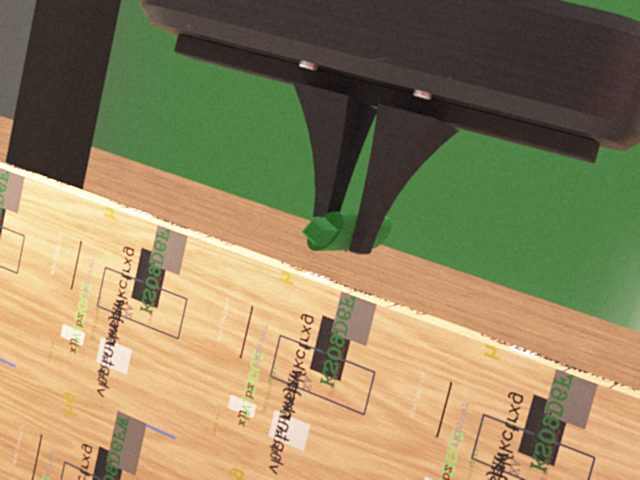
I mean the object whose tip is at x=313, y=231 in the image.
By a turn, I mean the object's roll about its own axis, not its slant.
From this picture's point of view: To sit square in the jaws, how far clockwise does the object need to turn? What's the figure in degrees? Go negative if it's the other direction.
-27
